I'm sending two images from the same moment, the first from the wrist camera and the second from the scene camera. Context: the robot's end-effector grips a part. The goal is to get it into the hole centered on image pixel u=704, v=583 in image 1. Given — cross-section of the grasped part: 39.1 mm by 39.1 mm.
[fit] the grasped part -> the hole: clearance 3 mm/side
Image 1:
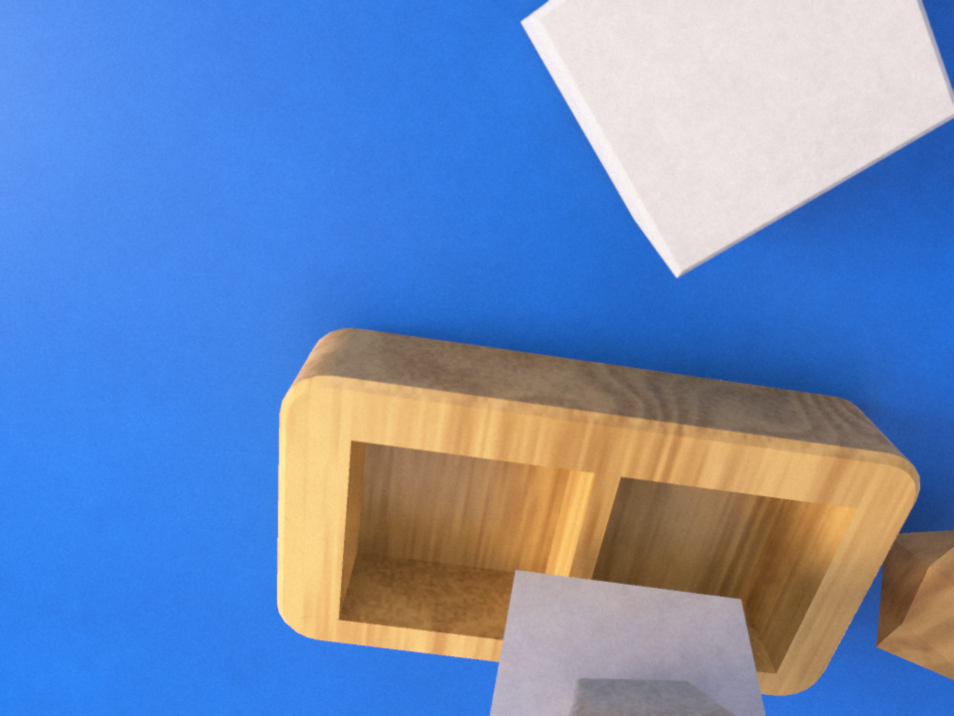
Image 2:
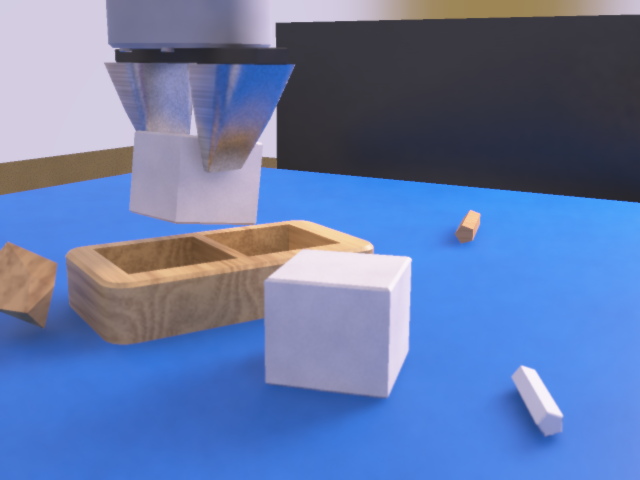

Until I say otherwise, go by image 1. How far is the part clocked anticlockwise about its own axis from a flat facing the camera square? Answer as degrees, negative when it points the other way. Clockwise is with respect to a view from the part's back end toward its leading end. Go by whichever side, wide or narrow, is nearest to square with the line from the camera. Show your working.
Across its leading end, its midline runs from (518, 640) to (716, 669)
Square to the camera, that would run from (518, 646) to (717, 663)
So it's rolled about 5° clockwise
So: -5

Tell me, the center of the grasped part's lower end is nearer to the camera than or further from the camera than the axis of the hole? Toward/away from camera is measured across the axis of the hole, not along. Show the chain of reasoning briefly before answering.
Image 1: leading end at (615, 654), hole at (704, 583)
Image 2: leading end at (192, 218), hole at (163, 253)
Let g be the gap along the axis, d the offset away from image 1's camera, and s the offset to the right in image 1
s ≈ -20.4 mm
In image 1 it looks 7.8 mm out along the axis: 0.73 g + 0.69 d + 0.07 s = 7.8
In image 2 it looks 14.3 mm out along the axis: 0.97 g + 0.17 d - 0.18 s = 14.3
Solving: g = 10.6 mm, d = 2.2 mm
So: further

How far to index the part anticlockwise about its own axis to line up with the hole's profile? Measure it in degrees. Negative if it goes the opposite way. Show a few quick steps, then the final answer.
Across its leading end, its midline runs from (518, 640) to (716, 669)
Matched to the hole, that would run from (519, 631) to (712, 678)
So it's rolled about 8° anticlockwise
So: -8

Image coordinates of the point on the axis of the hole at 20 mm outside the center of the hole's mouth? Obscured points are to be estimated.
(736, 668)

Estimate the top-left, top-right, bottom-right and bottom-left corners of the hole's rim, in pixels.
(620, 476), (857, 508), (776, 673), (571, 648)

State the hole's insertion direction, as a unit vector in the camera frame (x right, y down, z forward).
[0.02, -0.44, 0.90]

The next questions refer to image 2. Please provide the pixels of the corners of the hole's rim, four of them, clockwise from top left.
(92, 249), (193, 236), (238, 258), (128, 274)

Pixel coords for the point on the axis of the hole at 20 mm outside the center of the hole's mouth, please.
(161, 205)

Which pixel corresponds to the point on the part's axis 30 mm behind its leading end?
(197, 148)

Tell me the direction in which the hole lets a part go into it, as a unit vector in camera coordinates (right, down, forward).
[0.00, 0.97, 0.23]

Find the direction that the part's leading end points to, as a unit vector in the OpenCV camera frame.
[-0.10, 0.99, 0.11]

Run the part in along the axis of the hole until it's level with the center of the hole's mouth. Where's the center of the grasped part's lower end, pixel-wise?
(193, 242)

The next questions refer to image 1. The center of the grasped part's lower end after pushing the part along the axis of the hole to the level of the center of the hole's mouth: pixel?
(607, 611)

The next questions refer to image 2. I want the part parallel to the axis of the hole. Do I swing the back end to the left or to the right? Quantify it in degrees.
left, 6°

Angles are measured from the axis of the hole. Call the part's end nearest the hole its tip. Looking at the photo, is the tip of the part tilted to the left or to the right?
To the left.
